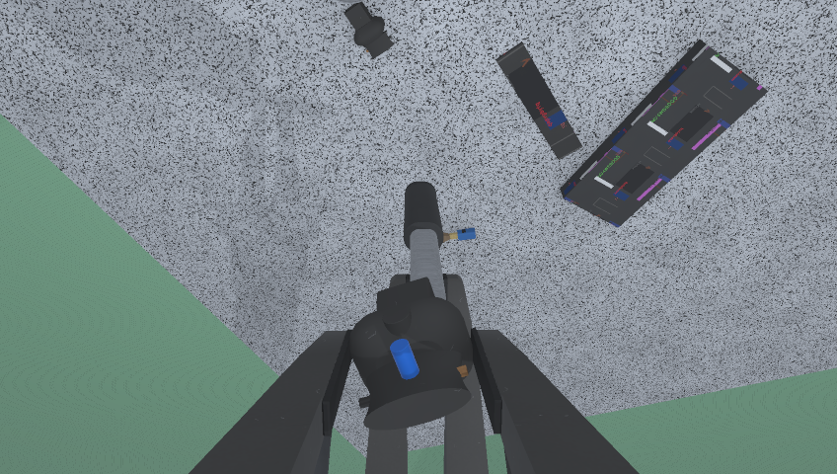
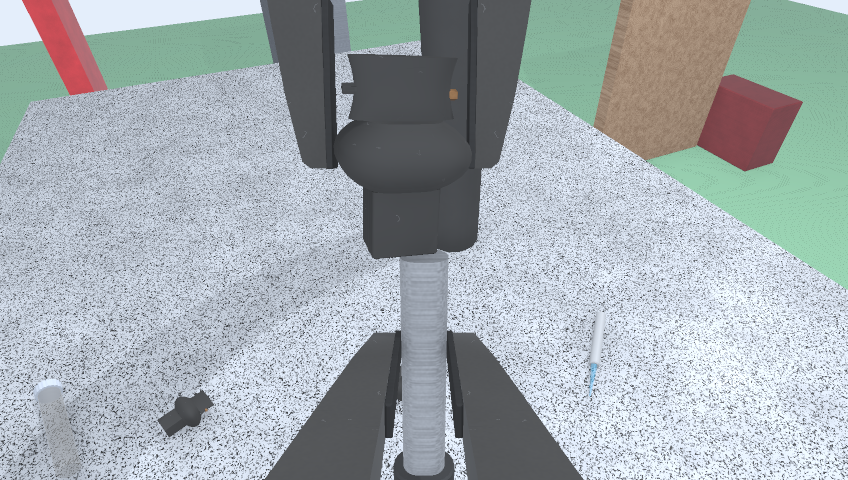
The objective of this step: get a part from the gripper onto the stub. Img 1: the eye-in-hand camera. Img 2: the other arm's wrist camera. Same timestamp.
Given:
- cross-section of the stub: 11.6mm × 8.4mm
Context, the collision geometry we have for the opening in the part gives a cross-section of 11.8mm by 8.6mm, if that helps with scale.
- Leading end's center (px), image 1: [408, 301]
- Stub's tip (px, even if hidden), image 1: [429, 313]
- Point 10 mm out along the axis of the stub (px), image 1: [430, 331]
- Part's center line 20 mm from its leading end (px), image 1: [411, 342]
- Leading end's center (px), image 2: [399, 246]
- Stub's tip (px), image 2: [424, 256]
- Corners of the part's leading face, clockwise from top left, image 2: [362, 238], [422, 234], [437, 253], [372, 259]
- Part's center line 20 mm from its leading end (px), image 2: [401, 166]
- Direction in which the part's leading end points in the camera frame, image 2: [-0.04, 0.92, 0.39]
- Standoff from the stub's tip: 1 mm
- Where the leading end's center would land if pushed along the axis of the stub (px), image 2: [399, 248]
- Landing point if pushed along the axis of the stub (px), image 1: [408, 300]
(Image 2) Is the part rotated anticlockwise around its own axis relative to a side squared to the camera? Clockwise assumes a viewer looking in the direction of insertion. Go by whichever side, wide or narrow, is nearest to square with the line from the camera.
Yes
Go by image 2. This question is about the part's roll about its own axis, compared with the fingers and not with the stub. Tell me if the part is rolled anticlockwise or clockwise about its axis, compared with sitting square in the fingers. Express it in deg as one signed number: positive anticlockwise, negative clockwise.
17
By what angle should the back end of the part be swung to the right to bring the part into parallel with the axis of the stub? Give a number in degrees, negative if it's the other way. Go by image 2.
-2
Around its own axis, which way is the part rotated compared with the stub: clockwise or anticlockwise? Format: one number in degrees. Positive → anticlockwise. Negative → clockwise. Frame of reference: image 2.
17
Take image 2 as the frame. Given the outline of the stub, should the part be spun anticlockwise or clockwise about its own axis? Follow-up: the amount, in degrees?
Clockwise, 17 degrees
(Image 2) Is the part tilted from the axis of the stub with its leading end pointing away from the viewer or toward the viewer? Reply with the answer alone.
Away
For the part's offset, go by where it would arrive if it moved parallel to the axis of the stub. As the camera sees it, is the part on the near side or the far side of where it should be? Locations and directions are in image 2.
the far side
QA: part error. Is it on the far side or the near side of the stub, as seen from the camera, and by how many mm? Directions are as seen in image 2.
Far side, 5 mm
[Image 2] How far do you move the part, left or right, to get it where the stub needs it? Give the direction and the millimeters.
6 mm right
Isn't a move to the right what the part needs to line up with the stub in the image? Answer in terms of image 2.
Yes
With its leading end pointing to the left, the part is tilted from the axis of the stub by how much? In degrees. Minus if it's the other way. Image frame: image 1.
2
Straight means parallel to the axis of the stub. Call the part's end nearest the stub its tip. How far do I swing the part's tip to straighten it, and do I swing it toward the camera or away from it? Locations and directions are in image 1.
3°, away from the camera
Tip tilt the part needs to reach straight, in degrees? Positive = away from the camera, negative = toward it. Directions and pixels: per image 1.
+3°
